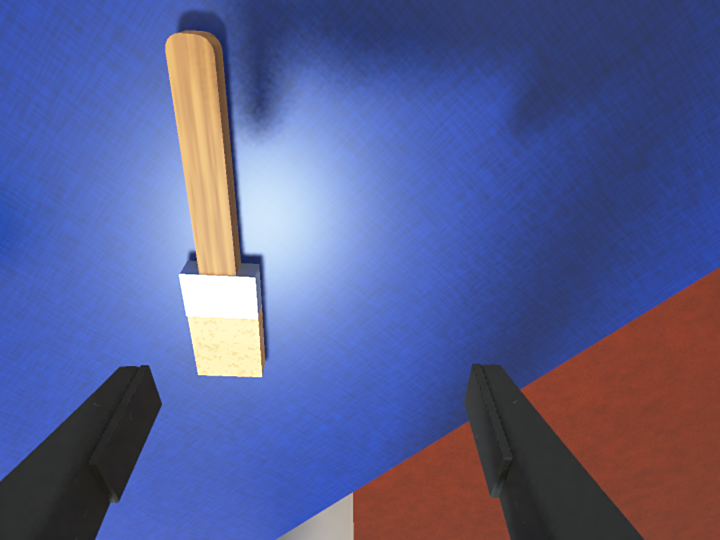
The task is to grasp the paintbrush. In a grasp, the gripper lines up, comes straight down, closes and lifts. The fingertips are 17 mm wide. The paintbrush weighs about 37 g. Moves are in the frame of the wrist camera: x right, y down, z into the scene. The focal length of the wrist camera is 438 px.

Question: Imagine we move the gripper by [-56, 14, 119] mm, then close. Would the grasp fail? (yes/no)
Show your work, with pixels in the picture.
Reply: Open fingertips: [155, 353] and [318, 353]
Their height above the table: 9 mm
Way in: clear.
The fingers overlap it by 3 mm from their tips.
Width at the pads: 36 mm
Once gripped, the pads press on it head-on.
Weight: about 37 g
Center of mass: [219, 262], 60 mm horizontally from the middle of where it's gripped
The pads can hold that.
Answer: no
